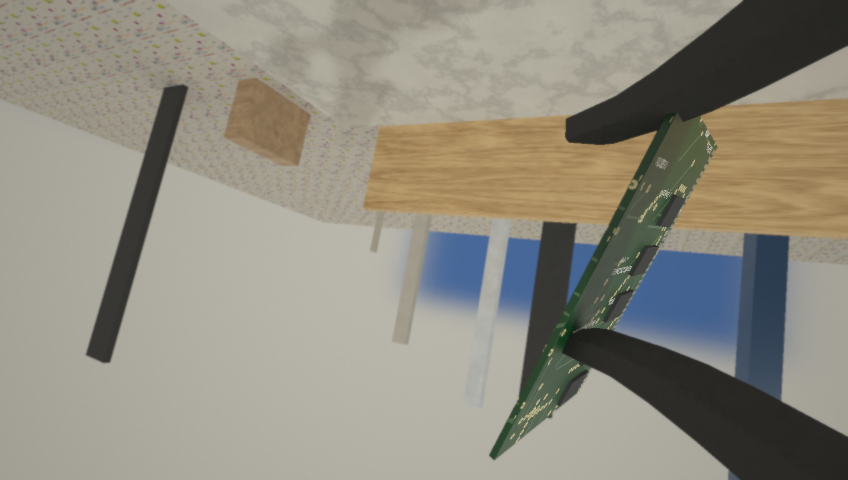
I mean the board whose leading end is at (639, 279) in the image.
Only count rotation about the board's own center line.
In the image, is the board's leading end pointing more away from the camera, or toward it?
away
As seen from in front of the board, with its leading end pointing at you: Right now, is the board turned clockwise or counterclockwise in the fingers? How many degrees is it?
counterclockwise, 26°
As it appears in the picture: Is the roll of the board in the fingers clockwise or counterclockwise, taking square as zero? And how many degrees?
clockwise, 26°
